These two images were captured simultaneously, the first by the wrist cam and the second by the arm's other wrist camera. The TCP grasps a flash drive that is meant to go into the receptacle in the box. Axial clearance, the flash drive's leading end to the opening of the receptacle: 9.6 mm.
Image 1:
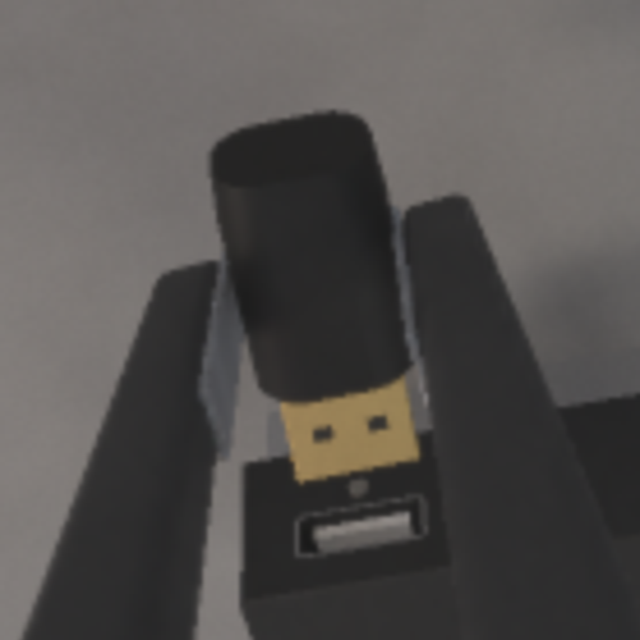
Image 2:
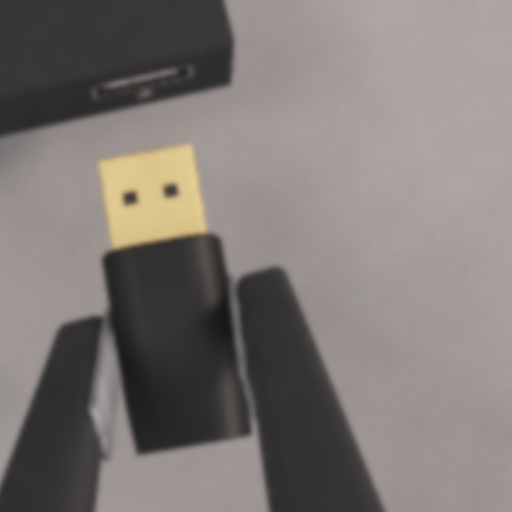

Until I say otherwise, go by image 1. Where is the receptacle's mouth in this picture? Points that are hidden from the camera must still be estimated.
(360, 526)
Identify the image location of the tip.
(357, 456)
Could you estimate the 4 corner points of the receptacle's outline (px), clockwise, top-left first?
(299, 519), (420, 498), (423, 534), (299, 555)
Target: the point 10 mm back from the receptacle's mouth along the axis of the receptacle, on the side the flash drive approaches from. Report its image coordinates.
(338, 456)
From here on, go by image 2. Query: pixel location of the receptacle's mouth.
(142, 82)
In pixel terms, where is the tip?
(145, 154)
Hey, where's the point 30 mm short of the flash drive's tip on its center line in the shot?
(184, 385)
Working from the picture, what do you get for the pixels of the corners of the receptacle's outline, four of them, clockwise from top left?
(94, 87), (188, 66), (188, 76), (97, 97)
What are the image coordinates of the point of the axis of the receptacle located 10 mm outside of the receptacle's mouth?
(159, 154)
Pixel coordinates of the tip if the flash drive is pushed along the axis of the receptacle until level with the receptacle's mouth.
(129, 85)
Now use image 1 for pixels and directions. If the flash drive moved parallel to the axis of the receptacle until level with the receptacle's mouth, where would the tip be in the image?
(377, 523)
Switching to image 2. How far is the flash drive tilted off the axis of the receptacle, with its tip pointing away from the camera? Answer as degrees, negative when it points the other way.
-1
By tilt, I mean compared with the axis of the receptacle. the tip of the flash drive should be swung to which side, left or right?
left
